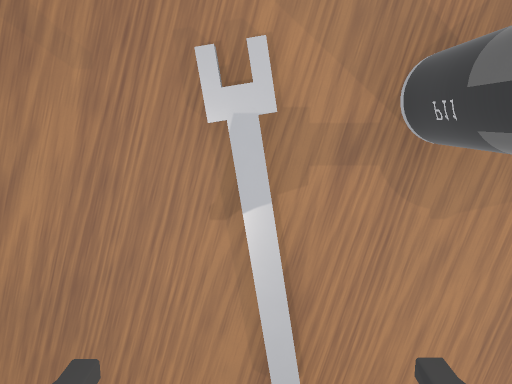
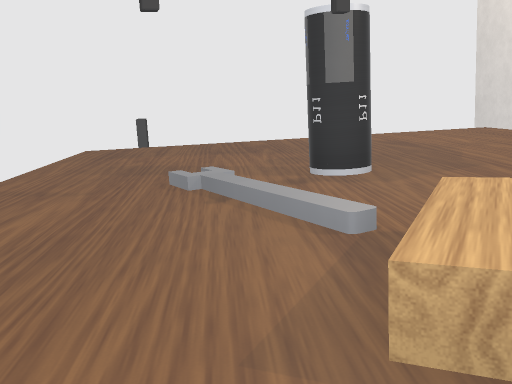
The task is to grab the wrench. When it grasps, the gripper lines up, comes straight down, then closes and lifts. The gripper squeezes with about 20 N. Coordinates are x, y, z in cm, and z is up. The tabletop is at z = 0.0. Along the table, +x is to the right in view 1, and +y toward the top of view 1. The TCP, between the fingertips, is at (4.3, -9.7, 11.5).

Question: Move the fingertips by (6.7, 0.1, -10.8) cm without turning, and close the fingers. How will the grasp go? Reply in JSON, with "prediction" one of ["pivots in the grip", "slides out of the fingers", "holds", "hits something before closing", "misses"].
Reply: {"prediction": "hits something before closing"}

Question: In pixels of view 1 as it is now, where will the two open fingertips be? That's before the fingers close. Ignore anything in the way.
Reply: (278, 257) and (455, 256)
